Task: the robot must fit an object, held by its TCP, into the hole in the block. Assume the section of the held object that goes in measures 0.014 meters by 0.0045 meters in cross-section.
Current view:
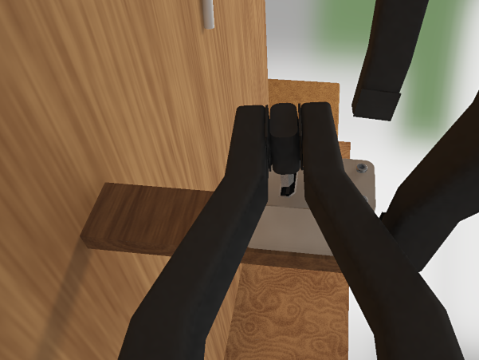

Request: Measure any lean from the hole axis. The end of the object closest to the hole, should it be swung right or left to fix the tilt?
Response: It should be swung left.

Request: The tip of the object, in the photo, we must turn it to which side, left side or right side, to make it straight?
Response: left

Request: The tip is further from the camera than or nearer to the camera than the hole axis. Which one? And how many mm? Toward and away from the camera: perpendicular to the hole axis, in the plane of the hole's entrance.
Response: nearer, 4.2 mm

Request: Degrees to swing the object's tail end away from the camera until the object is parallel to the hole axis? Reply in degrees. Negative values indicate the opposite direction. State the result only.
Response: 1

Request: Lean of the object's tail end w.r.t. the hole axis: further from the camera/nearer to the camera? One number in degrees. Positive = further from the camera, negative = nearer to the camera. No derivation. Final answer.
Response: -1

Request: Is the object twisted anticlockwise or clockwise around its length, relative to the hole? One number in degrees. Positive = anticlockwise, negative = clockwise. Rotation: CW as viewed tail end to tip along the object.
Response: 7

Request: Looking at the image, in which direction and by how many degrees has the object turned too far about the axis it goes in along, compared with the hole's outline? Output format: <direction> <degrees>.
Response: counterclockwise 7
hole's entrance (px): (288, 181)
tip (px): (287, 172)
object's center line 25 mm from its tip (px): (283, 124)
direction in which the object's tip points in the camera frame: [0.06, 0.64, 0.77]
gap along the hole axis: 10.8 mm
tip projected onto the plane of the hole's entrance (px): (287, 189)
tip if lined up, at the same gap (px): (288, 163)
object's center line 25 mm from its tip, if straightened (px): (287, 123)
